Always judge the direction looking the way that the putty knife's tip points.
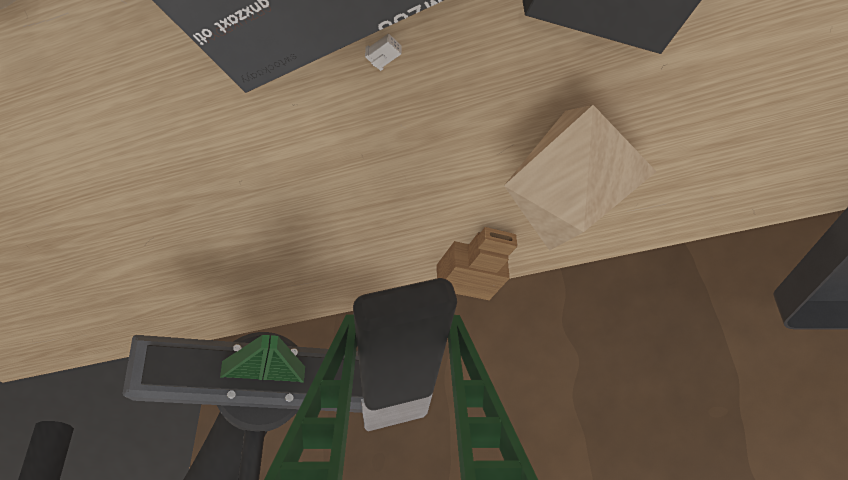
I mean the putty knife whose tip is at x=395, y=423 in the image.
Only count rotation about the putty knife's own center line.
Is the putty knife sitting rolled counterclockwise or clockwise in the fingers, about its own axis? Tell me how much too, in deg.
14° counterclockwise
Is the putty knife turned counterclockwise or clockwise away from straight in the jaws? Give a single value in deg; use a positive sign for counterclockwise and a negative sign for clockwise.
+14
